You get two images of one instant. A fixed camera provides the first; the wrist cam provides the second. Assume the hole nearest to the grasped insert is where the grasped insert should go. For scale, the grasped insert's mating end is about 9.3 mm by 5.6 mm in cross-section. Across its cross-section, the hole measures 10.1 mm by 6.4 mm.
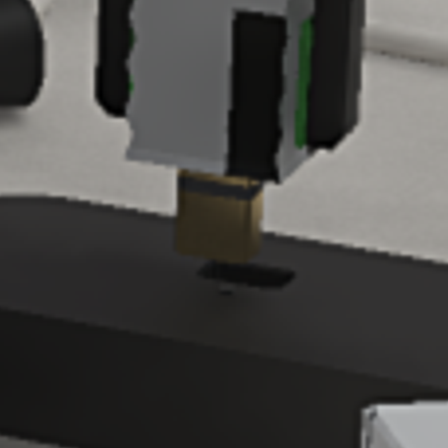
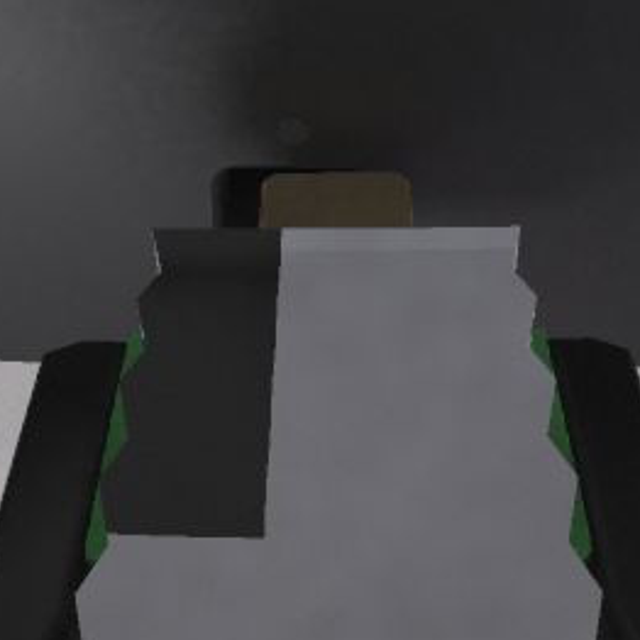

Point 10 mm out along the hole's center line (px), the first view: (250, 193)
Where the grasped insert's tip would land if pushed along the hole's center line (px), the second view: (336, 181)

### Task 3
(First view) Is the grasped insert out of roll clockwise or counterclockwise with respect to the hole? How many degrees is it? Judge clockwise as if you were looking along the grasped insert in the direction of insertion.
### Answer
1 degree counterclockwise
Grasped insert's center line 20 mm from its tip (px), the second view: (337, 433)
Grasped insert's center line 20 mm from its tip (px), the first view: (225, 88)
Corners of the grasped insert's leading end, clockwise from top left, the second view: (266, 173), (406, 172), (403, 240), (269, 241)
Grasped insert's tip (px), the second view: (336, 207)
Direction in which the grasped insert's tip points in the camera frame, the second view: [0.00, -0.49, 0.87]
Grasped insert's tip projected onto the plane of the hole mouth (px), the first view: (216, 276)
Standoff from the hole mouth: 3.0 mm
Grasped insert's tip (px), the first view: (217, 251)
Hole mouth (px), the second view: (293, 211)
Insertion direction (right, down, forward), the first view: [-0.02, 0.92, 0.38]

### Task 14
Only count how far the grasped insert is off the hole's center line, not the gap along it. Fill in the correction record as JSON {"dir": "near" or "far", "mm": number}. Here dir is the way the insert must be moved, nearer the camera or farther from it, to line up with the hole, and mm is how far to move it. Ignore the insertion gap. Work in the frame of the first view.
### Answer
{"dir": "far", "mm": 1.3}

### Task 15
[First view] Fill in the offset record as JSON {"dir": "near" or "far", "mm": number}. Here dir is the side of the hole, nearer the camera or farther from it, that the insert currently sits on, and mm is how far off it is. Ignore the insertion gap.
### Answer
{"dir": "near", "mm": 1.3}
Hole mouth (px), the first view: (246, 273)

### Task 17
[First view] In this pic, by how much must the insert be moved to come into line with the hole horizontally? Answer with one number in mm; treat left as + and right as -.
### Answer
-3.5 mm

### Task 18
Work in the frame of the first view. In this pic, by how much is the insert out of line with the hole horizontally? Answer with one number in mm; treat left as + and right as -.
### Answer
+3.5 mm
